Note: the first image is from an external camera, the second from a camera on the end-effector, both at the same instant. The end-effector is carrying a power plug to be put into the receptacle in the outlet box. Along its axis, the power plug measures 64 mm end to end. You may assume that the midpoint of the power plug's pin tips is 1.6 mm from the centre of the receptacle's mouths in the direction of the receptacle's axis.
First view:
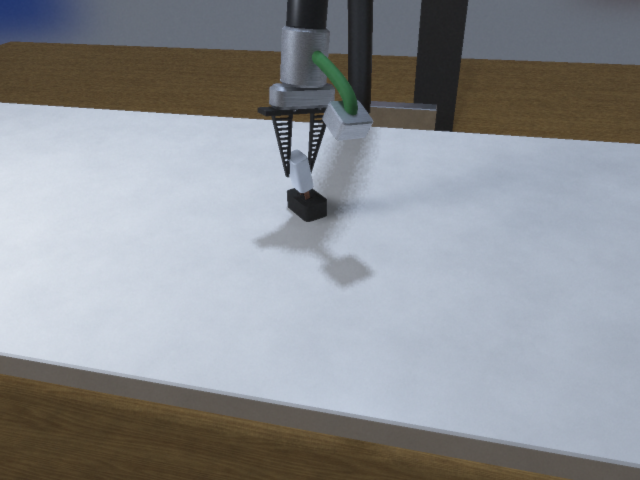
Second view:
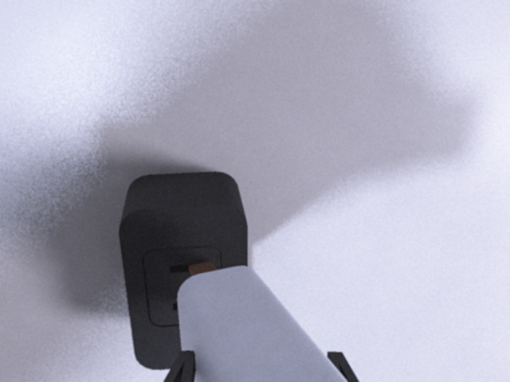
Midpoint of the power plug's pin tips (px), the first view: (305, 196)
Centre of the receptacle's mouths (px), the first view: (308, 195)
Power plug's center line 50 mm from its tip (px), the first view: (298, 165)
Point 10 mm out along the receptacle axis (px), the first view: (307, 189)
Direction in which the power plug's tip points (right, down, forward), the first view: [0.16, 0.71, 0.69]
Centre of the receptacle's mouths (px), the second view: (184, 287)
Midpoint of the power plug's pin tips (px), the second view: (201, 285)
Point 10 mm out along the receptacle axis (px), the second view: (184, 310)
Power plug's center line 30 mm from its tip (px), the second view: (237, 347)
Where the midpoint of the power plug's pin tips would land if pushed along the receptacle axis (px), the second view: (200, 282)
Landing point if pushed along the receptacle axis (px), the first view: (305, 197)
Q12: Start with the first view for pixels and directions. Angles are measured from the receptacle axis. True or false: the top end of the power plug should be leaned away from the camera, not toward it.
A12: True
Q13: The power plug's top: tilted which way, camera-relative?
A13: Toward the camera.
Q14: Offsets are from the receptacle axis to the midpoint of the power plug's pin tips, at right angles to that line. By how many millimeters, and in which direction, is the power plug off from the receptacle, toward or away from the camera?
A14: 3.5 mm toward the camera
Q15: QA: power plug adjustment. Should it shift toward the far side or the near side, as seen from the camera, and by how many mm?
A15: Far side, 3.5 mm
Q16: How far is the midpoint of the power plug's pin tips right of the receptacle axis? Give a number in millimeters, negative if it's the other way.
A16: -3.4
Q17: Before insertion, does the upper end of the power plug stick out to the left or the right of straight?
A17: left
